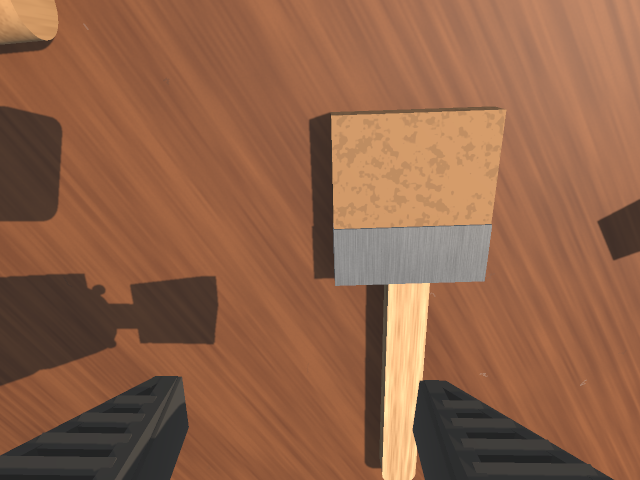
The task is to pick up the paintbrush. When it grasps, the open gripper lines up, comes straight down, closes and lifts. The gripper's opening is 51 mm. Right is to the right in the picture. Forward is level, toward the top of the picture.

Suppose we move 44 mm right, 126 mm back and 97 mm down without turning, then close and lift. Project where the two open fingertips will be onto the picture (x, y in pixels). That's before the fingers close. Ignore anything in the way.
[345, 447] and [437, 448]

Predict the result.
It's held firmly, and lifts cleanly.

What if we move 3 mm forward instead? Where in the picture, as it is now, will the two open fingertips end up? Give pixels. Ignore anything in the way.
[184, 391] and [416, 395]

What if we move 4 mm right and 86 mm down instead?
[257, 245] and [381, 248]

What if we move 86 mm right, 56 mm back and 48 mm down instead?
[468, 421] and [602, 423]

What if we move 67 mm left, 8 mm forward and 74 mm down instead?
[62, 238] and [198, 240]

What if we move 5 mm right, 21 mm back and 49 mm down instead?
[249, 345] and [396, 347]

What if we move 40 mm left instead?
[3, 402] and [234, 405]

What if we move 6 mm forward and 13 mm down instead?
[198, 344] and [406, 348]

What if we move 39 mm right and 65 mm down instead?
[346, 269] and [485, 271]
